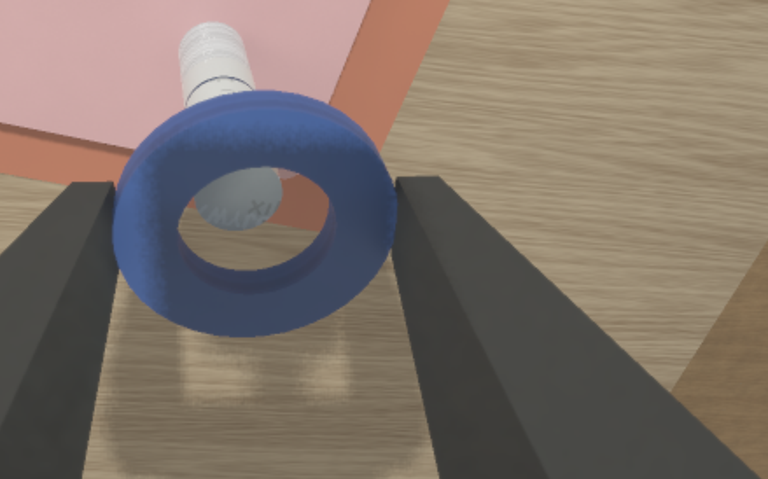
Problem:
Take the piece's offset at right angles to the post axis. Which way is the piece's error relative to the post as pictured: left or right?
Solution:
Right
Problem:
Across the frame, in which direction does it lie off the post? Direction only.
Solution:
right
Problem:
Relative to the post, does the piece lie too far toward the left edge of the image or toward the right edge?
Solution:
It lies too far toward the right edge.
